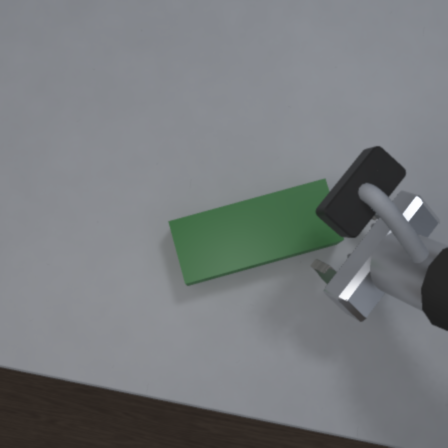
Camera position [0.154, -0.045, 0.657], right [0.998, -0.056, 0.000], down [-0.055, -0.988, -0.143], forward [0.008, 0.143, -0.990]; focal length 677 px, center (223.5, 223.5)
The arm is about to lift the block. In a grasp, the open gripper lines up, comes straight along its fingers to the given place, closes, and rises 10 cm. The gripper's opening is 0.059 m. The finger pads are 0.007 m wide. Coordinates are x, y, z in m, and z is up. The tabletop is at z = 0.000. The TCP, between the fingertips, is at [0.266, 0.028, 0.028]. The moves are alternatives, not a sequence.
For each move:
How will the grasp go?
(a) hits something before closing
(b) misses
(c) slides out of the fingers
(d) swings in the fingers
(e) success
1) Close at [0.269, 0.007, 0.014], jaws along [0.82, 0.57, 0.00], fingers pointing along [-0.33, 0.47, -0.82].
b
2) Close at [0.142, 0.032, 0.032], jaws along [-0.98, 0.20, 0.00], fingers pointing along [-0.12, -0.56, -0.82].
a
